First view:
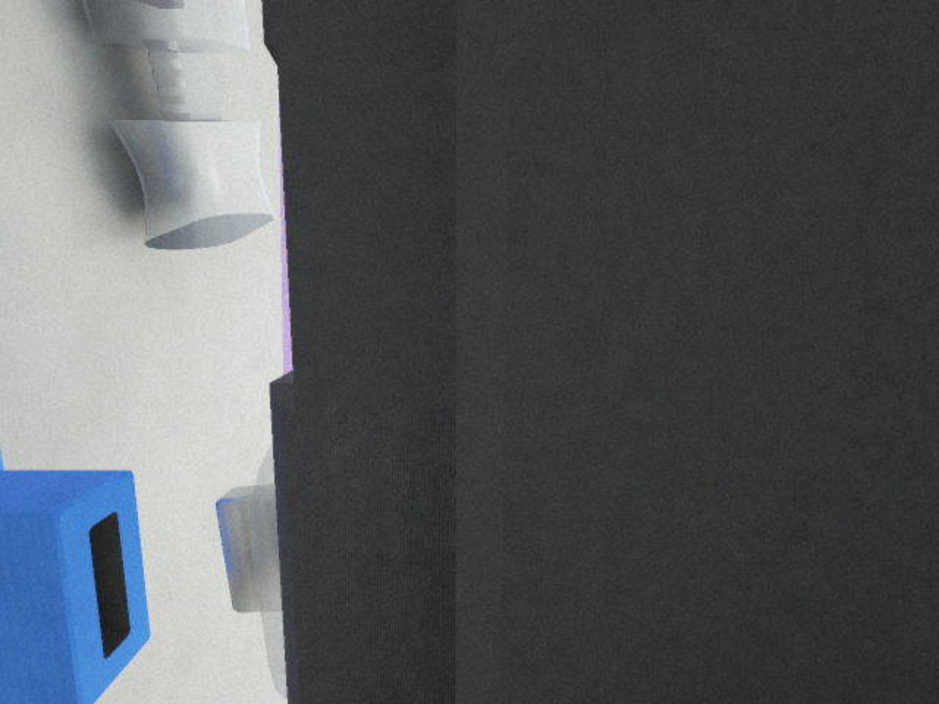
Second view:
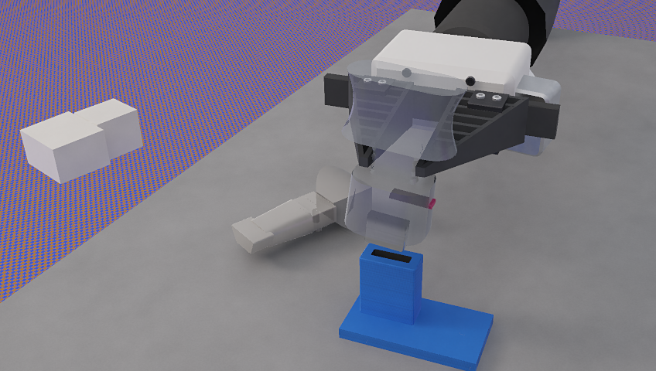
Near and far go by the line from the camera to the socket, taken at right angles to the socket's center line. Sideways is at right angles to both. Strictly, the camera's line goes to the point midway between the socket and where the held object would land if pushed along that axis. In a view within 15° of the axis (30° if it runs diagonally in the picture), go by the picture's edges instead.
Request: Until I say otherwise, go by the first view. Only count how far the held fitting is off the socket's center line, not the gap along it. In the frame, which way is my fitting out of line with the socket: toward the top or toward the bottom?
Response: top

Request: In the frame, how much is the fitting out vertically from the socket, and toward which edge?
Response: 4.8 mm, toward the top edge

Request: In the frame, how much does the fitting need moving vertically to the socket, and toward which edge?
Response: 4.8 mm, toward the bottom edge

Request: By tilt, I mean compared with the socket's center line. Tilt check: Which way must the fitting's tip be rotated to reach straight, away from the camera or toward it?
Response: The tip must be rotated 5° toward the camera.

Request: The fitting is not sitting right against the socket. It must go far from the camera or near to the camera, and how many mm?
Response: Near to the camera, by 8.0 mm.

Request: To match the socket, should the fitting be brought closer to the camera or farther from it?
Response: Closer

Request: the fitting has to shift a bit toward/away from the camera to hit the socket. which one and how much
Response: toward, 8.0 mm

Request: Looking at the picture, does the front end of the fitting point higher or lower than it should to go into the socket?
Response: lower
